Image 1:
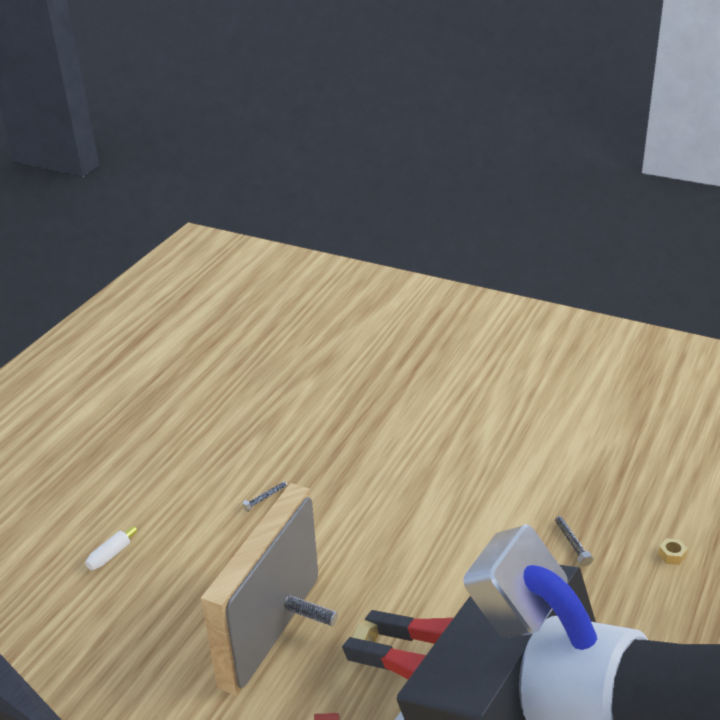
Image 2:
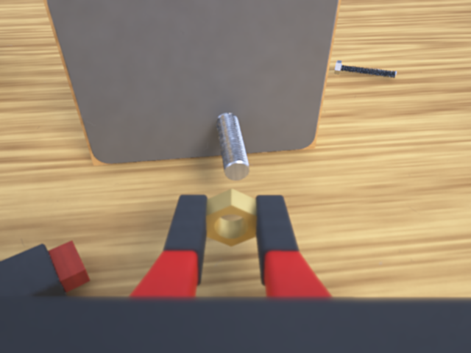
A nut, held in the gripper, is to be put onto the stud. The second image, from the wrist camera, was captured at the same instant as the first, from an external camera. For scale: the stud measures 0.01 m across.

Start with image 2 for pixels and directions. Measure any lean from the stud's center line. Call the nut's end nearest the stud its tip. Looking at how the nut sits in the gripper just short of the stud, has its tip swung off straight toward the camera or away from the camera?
Its tip has swung 6° away from the camera.
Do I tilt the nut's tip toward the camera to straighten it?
Yes.
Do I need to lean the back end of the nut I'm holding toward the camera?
No.
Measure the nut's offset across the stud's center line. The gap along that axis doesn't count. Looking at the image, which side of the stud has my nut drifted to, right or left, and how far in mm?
Left, 4.5 mm
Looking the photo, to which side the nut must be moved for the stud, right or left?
Right
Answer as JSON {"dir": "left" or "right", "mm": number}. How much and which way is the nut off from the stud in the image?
{"dir": "left", "mm": 4.5}
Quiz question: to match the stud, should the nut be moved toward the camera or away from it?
Away from it
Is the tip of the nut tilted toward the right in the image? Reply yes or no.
yes
